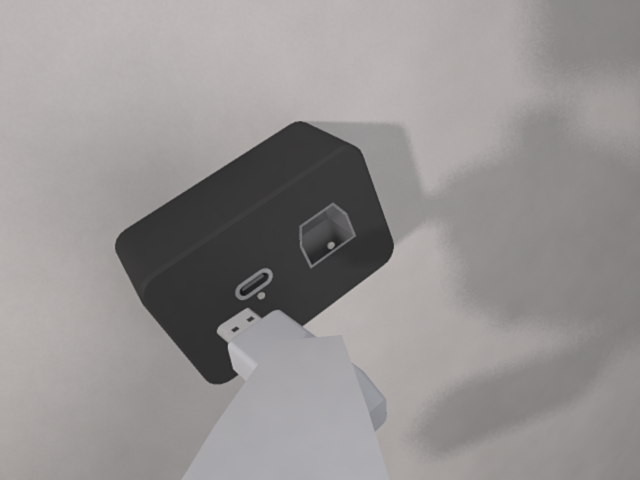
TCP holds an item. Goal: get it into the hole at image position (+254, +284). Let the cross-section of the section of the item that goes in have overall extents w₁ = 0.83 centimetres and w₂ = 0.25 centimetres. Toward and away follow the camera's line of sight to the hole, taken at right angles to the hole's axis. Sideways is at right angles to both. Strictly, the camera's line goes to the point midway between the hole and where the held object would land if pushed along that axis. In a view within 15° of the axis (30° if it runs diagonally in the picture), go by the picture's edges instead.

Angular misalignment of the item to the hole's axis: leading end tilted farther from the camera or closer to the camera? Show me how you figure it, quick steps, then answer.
Leading end at [233, 320]
10 mm back along its center line: [265, 346]
If it were straight, that would be at [254, 349]
The difference has a component of 5.9 px farther from the camera
At about 3.93 px/mm, that's 5.9 / 3.93 = 1.5 mm
Its tail end leans asin(1.5 / 10) = 9° that way, so its leading end points closer to the camera
Final answer: closer

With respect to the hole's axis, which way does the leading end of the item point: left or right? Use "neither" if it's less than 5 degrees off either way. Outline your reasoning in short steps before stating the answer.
Leading end at [233, 320]
10 mm back along its center line: [265, 346]
If it were straight, that would be at [254, 349]
The difference has a component of 9.6 px right
At about 5.56 px/mm, that's 9.6 / 5.56 = 1.7 mm
Its tail end leans asin(1.7 / 10) = 10° that way, so its leading end points left
Final answer: left

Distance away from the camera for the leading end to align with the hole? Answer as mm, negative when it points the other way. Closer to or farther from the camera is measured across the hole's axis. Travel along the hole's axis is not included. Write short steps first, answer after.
Leading end at [233, 320], hole at [254, 284]
Gap along the axis ≈ 26.9 mm
Pushed straight in, it lands at [190, 261]
Its miss has a component of 57.7 px closer to the camera
Scale that way ≈ 3.3 px/mm
Offset = 57.7 / 3.3 = 17.5 mm
Final answer: 17.5

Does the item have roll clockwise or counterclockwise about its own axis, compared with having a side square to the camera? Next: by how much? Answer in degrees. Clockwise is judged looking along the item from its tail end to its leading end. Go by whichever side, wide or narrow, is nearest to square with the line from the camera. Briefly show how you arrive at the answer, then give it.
Across its leading end, its midline runs from [216, 331] to [250, 309]
Square to the camera, that would run from [220, 337] to [247, 304]
So it's rolled about 26° clockwise
Final answer: clockwise, 26 degrees

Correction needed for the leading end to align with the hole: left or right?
right

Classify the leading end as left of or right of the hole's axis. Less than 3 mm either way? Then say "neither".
left

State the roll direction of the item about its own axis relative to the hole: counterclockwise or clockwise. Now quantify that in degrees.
clockwise, 15 degrees

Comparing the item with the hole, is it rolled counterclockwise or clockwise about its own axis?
clockwise

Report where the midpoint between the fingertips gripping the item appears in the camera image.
[317, 387]

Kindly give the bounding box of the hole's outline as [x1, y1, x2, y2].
[239, 272, 268, 296]

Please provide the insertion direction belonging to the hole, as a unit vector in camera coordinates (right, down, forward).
[-0.51, -0.40, 0.76]

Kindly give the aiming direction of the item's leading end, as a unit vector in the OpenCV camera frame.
[-0.69, -0.38, 0.62]

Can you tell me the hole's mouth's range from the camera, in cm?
13.9 cm
